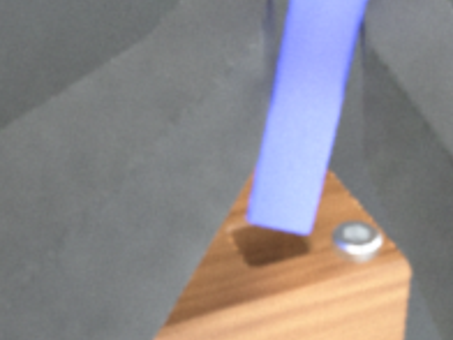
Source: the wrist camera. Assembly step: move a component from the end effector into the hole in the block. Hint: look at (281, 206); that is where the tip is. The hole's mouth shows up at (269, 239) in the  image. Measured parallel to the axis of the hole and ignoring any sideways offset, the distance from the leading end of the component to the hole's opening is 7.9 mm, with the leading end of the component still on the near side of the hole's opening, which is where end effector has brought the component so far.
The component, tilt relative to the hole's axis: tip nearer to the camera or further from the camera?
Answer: further
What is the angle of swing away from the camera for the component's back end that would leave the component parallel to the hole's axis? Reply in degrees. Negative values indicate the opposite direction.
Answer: 6
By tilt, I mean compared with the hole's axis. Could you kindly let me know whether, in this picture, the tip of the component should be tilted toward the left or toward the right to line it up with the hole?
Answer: The tip should be tilted toward the right.
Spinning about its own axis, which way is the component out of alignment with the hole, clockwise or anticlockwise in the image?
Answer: It's out clockwise.
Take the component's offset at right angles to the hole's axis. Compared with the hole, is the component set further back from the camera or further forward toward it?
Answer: Further forward
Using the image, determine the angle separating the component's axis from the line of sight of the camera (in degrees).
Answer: 50
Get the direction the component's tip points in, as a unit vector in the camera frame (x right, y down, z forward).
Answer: [-0.20, 0.88, 0.44]
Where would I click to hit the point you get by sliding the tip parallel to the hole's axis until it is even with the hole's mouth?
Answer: (279, 257)
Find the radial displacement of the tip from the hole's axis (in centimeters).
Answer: 0.41
